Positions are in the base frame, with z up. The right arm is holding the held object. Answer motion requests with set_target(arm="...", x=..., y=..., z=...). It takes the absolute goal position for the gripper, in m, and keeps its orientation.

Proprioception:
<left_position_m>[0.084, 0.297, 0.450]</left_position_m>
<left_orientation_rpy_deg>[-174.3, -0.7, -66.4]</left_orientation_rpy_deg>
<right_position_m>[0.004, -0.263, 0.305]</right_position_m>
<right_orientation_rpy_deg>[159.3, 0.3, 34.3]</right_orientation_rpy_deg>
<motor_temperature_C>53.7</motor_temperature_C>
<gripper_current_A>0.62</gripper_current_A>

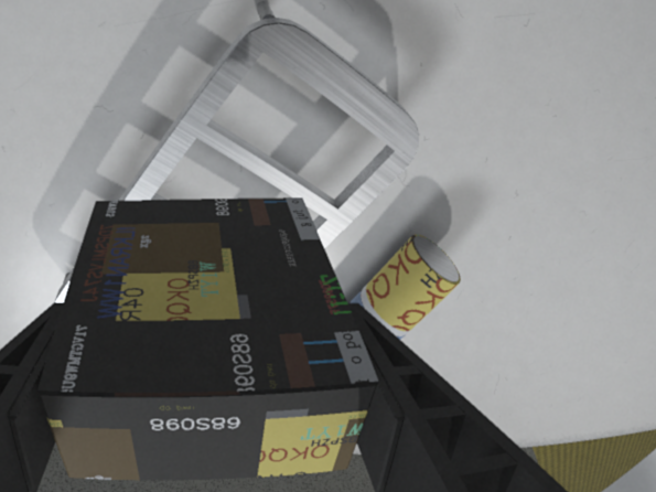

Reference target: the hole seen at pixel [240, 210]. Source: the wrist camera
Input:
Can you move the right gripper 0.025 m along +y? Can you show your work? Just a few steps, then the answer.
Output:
Now at [0.004, -0.263, 0.305]
Move by [0.000, 0.025, 0.000]
x: 0.004 + 0.000 = 0.004
y: -0.263 + 0.025 = -0.238
z: 0.305 + 0.000 = 0.305
Final answer: set_target(arm="right", x=0.004, y=-0.238, z=0.305)
